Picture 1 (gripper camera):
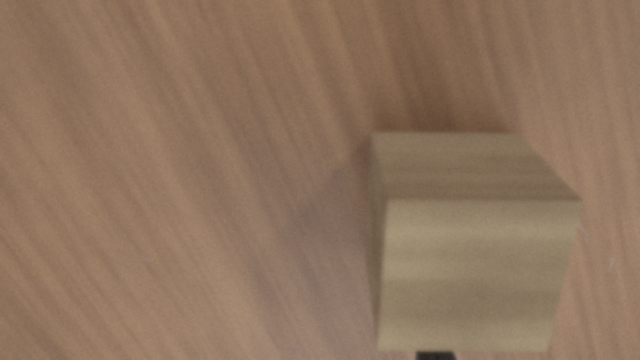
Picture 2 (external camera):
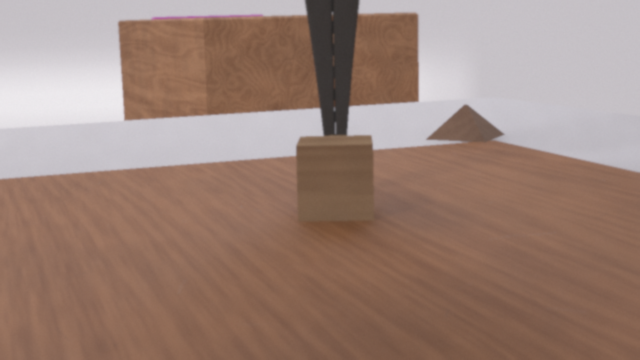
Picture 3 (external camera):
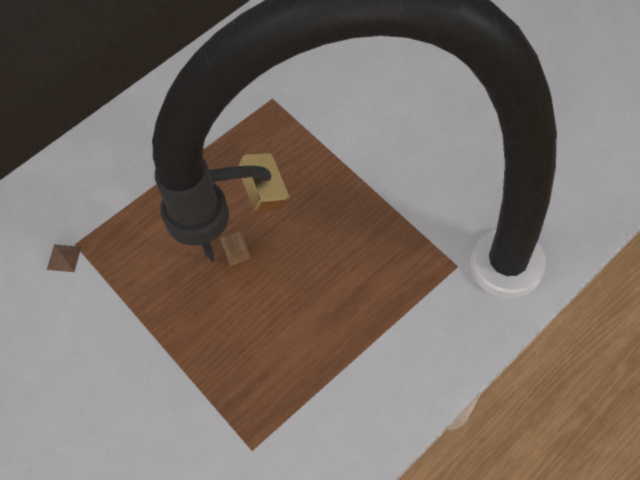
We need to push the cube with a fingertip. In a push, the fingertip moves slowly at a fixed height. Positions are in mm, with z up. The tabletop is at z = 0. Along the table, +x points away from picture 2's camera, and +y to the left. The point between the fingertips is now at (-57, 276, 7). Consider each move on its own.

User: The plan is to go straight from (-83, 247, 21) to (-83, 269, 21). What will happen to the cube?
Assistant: It slides, and turns counterclockwise by about 10° (seen from above).

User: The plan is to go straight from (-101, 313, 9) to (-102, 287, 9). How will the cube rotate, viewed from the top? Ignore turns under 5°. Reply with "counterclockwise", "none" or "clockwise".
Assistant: counterclockwise

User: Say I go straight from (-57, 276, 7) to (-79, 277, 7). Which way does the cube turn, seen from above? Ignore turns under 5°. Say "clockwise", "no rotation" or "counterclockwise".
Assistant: no rotation
